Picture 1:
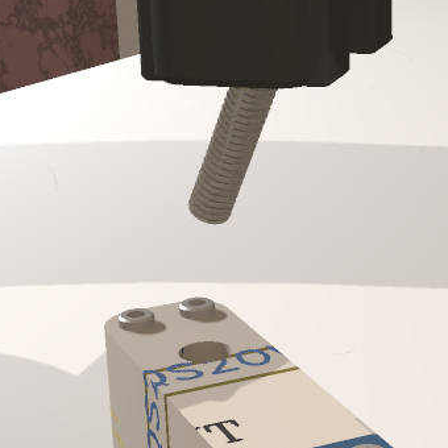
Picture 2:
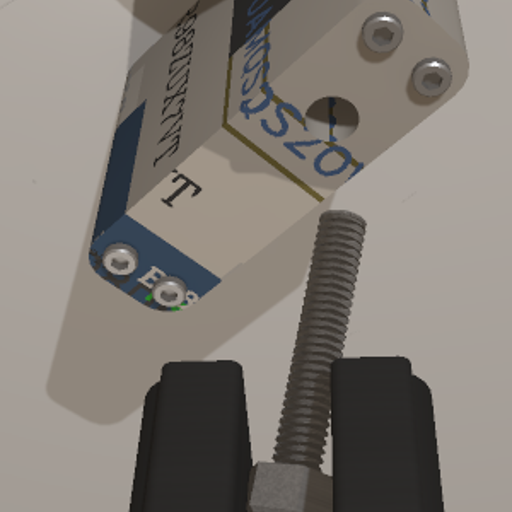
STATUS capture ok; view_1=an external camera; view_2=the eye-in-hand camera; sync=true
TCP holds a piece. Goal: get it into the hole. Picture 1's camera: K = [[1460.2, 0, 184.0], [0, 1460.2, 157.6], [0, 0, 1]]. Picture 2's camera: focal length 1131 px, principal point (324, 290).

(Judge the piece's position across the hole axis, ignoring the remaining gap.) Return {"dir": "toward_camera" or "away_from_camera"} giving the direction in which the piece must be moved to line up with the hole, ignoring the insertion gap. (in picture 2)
{"dir": "toward_camera"}
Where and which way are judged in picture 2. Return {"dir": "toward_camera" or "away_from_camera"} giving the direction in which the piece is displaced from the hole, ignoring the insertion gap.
{"dir": "away_from_camera"}
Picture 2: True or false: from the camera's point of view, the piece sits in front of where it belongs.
False
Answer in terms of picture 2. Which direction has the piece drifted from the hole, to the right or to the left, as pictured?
It has drifted to the right.
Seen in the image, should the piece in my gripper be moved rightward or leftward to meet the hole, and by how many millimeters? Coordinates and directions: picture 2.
Leftward, 1.1 mm
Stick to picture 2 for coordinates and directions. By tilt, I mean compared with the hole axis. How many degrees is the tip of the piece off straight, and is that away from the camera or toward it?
26°, toward the camera
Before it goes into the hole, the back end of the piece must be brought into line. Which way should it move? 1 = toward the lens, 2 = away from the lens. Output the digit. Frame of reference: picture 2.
1
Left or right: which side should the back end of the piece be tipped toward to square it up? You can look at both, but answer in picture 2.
Right
